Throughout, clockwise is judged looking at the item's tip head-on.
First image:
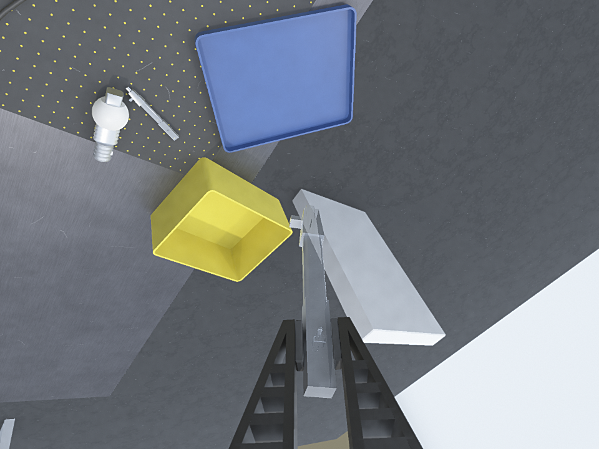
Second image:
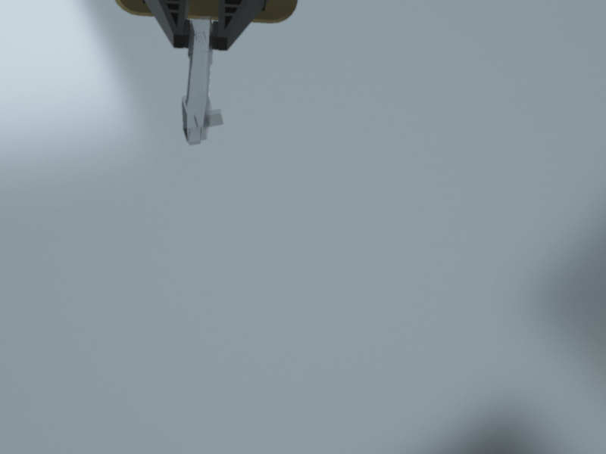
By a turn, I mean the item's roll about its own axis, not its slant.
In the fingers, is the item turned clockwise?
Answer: No
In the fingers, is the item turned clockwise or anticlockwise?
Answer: Anticlockwise
